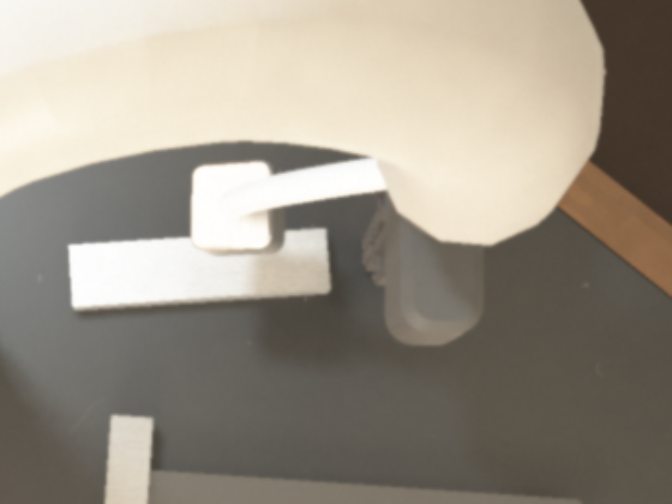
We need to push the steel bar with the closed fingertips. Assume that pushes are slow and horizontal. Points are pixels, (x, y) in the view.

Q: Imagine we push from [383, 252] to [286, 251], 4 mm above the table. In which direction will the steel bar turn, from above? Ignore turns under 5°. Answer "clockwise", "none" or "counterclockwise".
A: none
